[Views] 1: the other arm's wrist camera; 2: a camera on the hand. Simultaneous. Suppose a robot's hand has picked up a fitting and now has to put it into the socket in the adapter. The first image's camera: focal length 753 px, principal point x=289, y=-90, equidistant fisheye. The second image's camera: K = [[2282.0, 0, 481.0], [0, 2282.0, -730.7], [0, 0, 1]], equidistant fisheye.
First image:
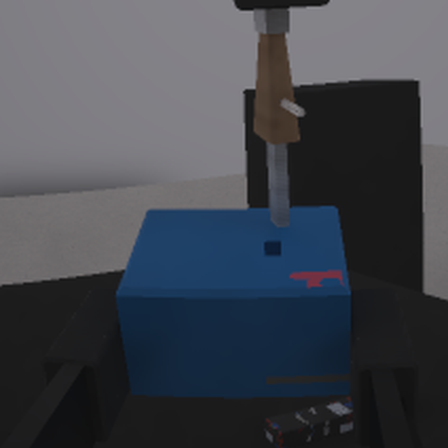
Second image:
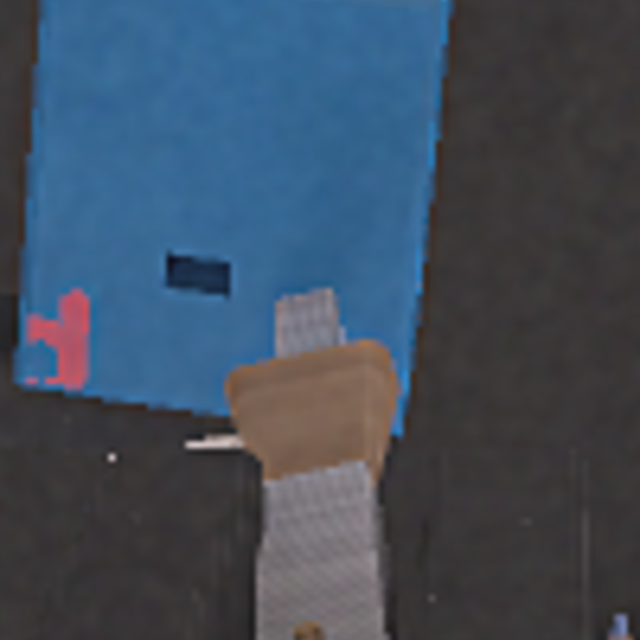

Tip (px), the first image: x=280, y=223
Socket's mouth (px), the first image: x=272, y=248
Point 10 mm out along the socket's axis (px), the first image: x=269, y=185
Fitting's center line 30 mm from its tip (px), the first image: x=271, y=24
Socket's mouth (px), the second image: x=197, y=275
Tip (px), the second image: x=307, y=306
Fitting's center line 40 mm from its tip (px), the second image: x=324, y=598
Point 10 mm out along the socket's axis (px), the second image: x=173, y=330
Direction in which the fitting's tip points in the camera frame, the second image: [-0.09, 0.09, 0.99]
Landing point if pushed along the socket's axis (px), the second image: x=308, y=304
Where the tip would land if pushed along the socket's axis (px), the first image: x=280, y=225

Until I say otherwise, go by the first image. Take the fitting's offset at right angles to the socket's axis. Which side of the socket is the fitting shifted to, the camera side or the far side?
The far side, 7.1 mm.

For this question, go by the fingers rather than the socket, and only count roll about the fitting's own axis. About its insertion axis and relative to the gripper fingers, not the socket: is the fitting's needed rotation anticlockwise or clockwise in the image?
clockwise

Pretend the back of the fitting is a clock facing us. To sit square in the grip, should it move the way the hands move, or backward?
It should move the way the hands move, 11°.

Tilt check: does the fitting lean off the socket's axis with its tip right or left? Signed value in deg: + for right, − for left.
0

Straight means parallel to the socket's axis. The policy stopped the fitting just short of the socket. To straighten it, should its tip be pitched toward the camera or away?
Its tip should be pitched away from the camera.

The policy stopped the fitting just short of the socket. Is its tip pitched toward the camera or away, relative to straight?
Its tip is pitched toward the camera.

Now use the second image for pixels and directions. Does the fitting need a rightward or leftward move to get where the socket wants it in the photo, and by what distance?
Leftward, 7.1 mm

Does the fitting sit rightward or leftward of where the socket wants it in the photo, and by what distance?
Rightward, 7.1 mm
